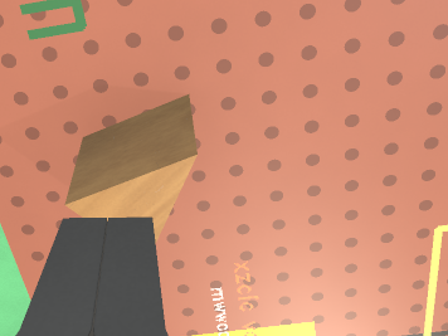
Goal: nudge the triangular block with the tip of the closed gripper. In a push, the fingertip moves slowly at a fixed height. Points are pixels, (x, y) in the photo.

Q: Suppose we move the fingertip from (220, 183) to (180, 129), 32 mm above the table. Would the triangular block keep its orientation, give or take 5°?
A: No
